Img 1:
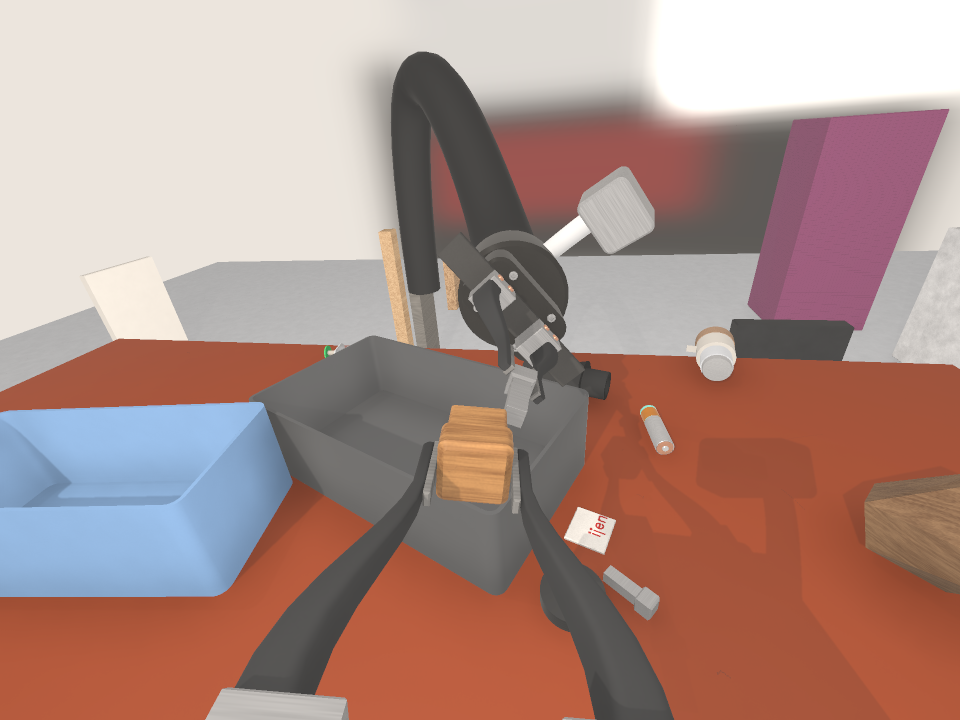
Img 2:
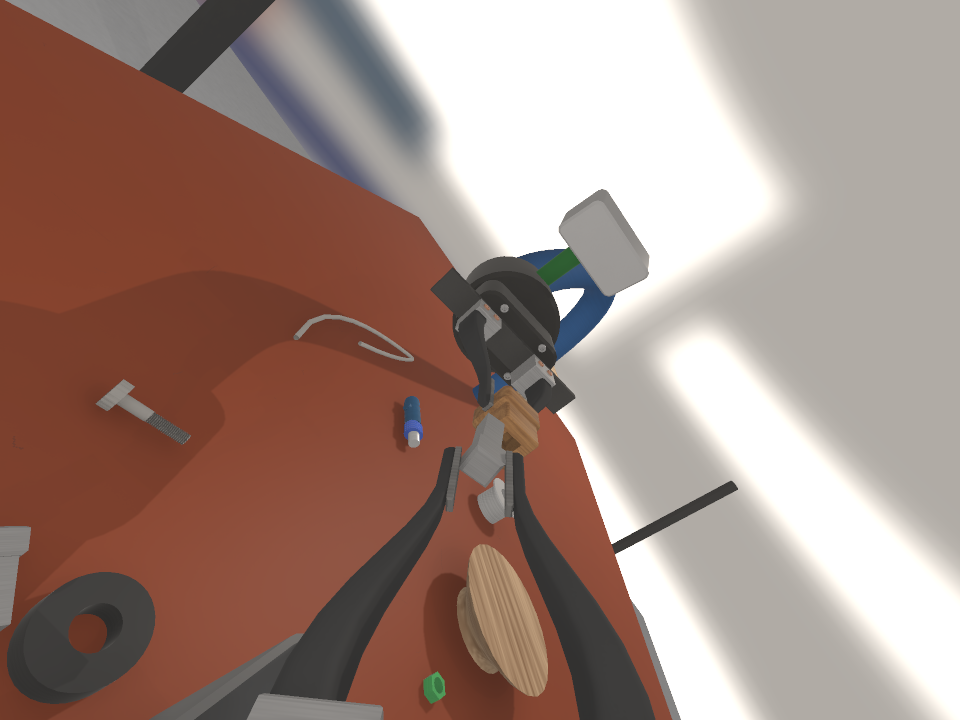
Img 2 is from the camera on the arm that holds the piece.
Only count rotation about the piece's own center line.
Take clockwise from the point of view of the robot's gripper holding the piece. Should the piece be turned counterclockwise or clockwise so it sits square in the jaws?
counterclockwise
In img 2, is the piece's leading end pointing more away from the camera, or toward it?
away
